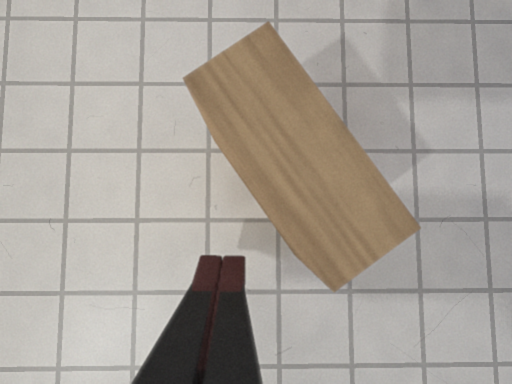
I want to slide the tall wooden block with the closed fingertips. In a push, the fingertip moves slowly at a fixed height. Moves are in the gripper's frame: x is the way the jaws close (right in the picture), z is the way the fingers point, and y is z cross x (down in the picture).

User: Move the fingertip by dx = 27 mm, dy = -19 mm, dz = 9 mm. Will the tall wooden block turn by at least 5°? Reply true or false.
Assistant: true
